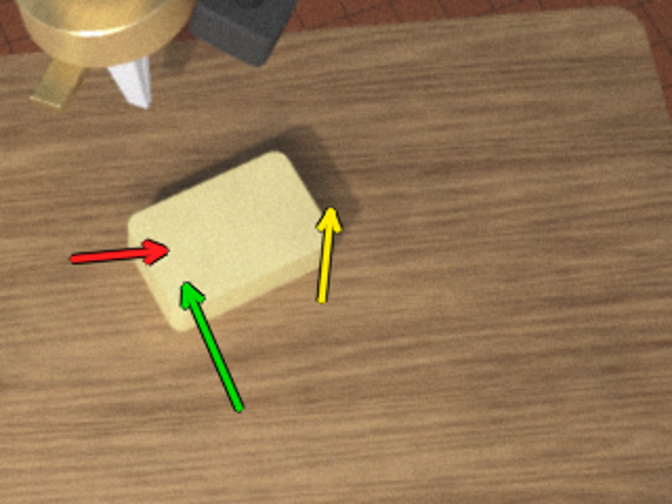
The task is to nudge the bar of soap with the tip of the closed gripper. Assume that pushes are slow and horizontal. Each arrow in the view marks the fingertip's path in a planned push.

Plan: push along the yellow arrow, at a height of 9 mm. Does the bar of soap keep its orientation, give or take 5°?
No
